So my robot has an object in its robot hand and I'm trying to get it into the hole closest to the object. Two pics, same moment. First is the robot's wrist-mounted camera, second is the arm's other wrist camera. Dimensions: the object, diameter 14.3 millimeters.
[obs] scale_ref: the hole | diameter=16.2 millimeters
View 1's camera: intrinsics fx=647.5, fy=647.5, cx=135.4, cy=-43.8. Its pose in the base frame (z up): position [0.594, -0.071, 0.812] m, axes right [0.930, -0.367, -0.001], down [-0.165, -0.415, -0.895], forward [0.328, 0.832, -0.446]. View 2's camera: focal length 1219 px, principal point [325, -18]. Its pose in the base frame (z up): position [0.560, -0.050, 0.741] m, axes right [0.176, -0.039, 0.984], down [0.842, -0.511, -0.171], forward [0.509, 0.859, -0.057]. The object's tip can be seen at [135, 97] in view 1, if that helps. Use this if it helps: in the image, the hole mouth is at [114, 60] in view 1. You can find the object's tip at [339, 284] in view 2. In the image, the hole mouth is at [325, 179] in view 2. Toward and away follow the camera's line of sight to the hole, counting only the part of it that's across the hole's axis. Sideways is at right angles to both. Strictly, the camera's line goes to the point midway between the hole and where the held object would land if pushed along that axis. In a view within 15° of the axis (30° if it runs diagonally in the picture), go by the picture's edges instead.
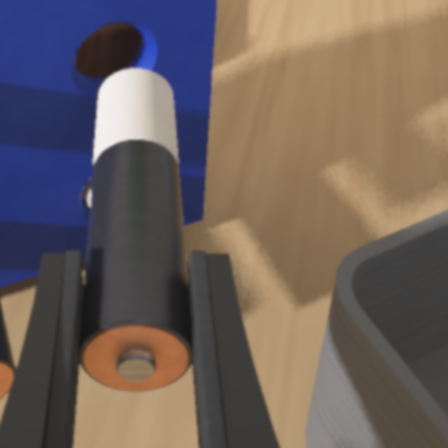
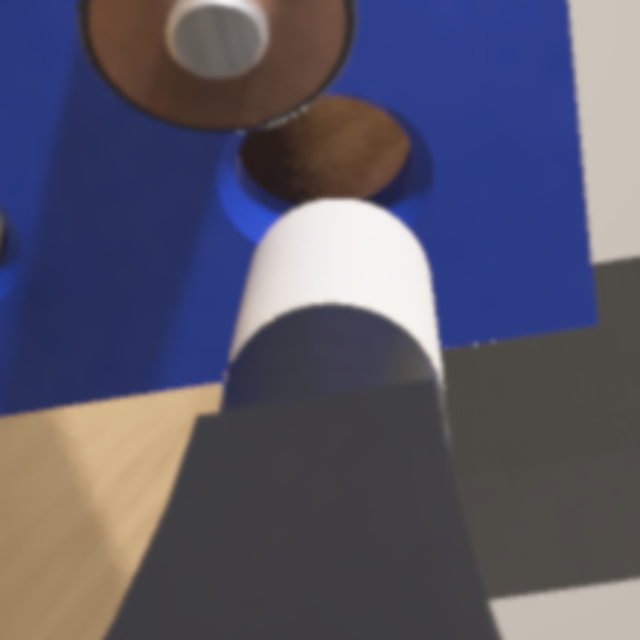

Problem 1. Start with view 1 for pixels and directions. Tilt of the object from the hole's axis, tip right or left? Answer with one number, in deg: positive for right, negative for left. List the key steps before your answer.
Tip at [135, 97]
50 mm back along its center line: [135, 359]
If it were straight, that would be at [279, 331]
The difference has a component of 136.7 px left
At about 8.15 px/mm, that's 136.7 / 8.15 = 16.8 mm
Its rear end leans asin(16.8 / 50) = 20° that way, so its tip points right
Answer: +20

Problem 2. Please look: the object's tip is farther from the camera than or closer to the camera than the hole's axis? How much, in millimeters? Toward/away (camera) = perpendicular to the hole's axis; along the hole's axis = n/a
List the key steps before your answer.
View 1: tip at [135, 97], hole at [114, 60]
View 2: tip at [339, 284], hole at [325, 179]
Let g be the gap along the axis, d the offset away from view 1's camera, and s the offset to the right in view 1
s ≈ -0.3 mm
In view 1 it looks 8.1 mm out along the axis: 0.64 g + 0.77 d = 8.1
In view 2 it looks 0.6 mm across the axis (right is positive): -0.85 d + 0.53 s = 0.6
Solving: g = 13.7 mm, d = -0.9 mm
Answer: 0.9 mm closer
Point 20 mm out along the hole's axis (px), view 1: [151, 120]
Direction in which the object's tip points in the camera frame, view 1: [0.00, -0.45, 0.89]
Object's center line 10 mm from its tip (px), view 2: [336, 341]
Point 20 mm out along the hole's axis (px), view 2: [335, 352]
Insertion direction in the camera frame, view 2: [-0.04, -0.51, 0.86]
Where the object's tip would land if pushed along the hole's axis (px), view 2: [331, 172]
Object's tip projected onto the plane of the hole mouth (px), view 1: [111, 58]
